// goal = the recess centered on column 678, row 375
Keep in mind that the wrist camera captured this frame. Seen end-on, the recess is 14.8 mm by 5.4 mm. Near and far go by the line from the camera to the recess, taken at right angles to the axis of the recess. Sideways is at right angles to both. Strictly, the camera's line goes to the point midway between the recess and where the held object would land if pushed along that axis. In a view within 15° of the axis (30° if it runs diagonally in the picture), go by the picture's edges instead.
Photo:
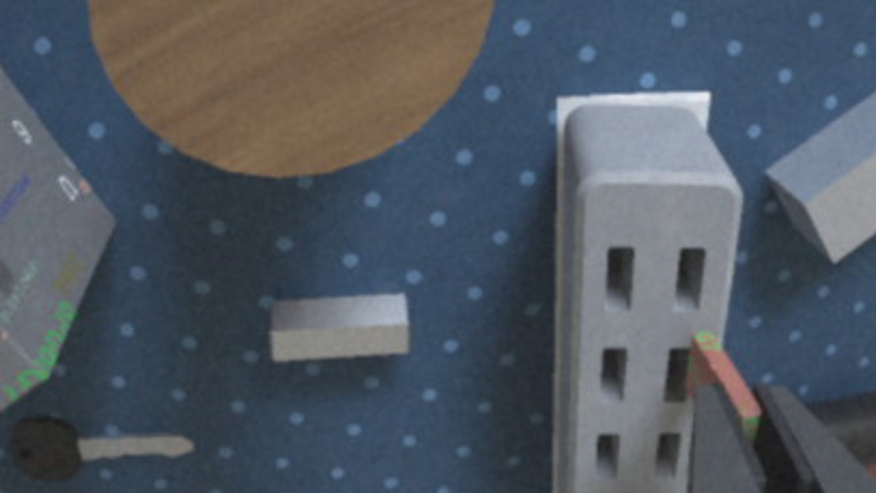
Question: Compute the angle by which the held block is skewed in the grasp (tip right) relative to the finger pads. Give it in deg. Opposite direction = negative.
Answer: -9.2
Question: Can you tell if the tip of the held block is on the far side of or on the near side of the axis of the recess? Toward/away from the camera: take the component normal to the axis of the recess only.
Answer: near side
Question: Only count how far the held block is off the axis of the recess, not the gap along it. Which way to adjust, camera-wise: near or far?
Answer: Far.
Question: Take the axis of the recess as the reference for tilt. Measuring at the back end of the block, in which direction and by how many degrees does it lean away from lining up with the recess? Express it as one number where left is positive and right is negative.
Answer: -8.7°
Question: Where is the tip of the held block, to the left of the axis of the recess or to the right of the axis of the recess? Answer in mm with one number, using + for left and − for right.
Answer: -5.1
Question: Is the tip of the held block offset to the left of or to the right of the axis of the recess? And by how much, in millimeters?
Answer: right, 5.1 mm
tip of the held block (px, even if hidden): (697, 358)
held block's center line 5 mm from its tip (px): (705, 372)
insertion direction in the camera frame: [0.00, -0.64, 0.77]
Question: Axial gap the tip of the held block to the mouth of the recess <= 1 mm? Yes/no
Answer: yes
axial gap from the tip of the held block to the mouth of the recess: 0.4 mm
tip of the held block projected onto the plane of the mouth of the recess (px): (697, 357)
